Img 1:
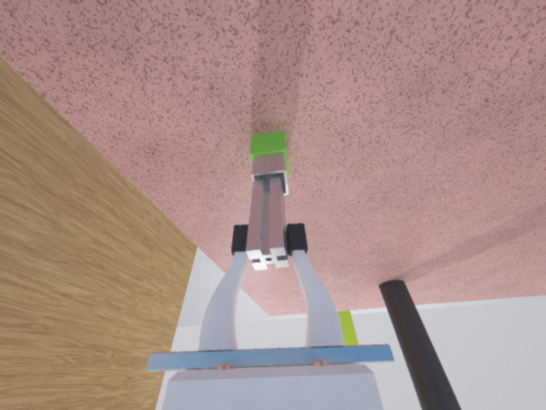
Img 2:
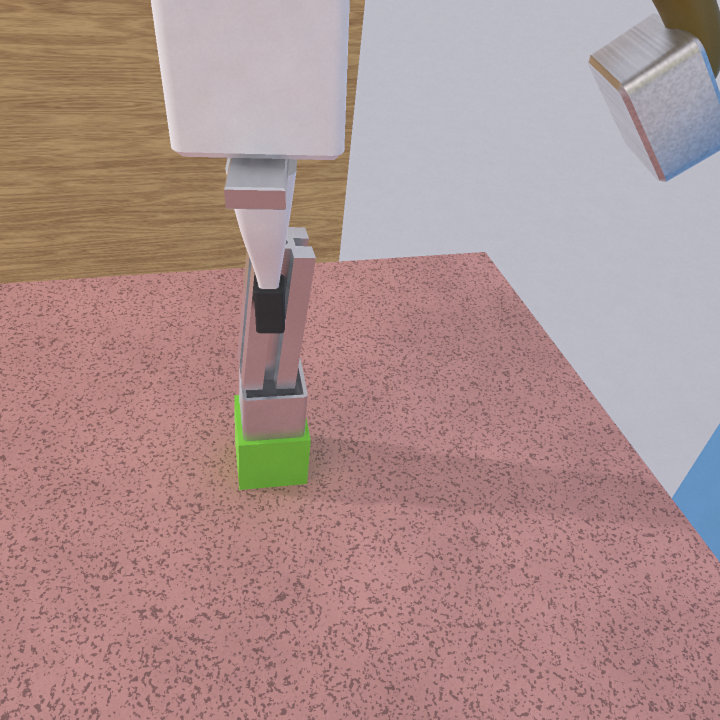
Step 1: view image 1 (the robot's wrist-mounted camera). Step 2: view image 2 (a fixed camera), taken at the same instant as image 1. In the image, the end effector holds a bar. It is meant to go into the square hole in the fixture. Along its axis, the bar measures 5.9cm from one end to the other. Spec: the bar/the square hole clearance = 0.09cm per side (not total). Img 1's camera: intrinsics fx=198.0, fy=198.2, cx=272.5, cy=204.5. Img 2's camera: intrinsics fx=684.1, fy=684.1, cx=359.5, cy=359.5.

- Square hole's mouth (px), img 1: [270, 185]
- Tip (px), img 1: [269, 189]
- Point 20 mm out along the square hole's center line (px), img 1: [271, 205]
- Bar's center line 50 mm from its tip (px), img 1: [268, 244]
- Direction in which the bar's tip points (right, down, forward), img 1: [-0.01, -0.70, 0.71]
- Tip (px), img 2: [265, 372]
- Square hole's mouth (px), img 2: [272, 377]
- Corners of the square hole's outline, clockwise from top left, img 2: [242, 360], [296, 357], [303, 394], [246, 398]
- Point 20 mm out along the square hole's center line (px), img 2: [273, 337]
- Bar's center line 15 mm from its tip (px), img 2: [269, 342]
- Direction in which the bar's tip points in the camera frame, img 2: [-0.18, 0.76, 0.63]
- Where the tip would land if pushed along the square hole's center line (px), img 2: [265, 374]
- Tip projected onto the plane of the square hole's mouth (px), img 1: [269, 187]

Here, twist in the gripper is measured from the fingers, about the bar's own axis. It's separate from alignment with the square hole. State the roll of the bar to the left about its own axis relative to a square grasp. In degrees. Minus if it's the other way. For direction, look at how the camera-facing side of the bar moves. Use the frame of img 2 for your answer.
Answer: -11

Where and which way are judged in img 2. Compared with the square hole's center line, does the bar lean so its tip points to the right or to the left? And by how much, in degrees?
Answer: Left, 4°

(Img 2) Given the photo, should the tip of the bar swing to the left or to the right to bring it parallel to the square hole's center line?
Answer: Right

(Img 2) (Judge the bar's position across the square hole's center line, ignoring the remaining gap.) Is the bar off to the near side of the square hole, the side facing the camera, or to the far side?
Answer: far

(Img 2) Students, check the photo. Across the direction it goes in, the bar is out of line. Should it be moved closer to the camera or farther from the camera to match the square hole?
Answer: Closer

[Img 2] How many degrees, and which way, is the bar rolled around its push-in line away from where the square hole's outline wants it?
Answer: 3° counterclockwise.

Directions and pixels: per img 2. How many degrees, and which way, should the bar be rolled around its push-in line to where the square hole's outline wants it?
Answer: 3° clockwise.

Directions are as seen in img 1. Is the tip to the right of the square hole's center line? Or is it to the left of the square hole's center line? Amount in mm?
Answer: Left, 1.1 mm

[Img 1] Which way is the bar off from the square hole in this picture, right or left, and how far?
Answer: Left, 1.1 mm
